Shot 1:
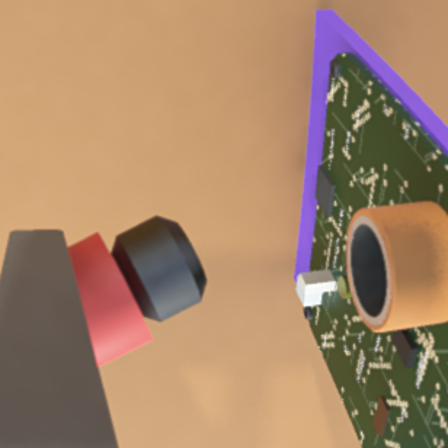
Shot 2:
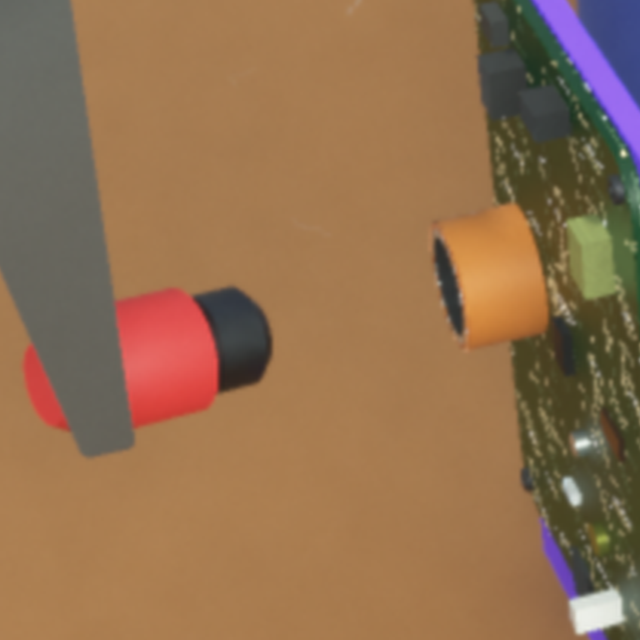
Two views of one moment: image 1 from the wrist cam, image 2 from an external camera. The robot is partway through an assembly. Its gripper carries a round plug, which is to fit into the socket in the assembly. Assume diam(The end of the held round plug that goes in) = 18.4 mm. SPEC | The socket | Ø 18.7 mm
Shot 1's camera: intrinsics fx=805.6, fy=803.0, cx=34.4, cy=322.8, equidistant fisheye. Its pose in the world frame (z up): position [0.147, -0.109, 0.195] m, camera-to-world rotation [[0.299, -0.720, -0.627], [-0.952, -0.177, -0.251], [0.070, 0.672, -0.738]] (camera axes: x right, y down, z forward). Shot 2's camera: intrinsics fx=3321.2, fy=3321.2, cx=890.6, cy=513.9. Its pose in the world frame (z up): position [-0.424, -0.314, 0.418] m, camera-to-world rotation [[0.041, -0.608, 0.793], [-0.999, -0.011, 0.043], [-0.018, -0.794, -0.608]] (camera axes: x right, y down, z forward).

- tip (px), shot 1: (191, 252)
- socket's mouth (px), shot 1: (368, 270)
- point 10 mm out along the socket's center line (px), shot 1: (321, 276)
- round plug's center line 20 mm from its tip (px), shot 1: (96, 300)
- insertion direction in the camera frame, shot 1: [0.99, -0.13, -0.03]
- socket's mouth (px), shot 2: (448, 286)
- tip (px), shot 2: (254, 332)
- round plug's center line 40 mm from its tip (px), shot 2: (53, 382)
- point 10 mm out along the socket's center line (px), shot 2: (396, 298)
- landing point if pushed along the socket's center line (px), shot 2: (441, 289)
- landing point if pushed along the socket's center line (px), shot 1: (364, 230)

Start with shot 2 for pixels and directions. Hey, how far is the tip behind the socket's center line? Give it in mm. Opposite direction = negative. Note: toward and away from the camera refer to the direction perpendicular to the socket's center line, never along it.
7.9

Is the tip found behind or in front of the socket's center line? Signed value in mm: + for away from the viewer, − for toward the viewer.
7.9

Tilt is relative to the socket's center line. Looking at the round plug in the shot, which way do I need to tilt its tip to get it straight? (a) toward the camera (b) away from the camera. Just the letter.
a

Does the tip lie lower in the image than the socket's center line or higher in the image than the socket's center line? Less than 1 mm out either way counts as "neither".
neither

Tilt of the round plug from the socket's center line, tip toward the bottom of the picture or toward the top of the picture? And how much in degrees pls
up, 1 degree

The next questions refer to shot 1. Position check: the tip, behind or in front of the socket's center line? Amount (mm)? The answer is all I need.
in front, 0.7 mm
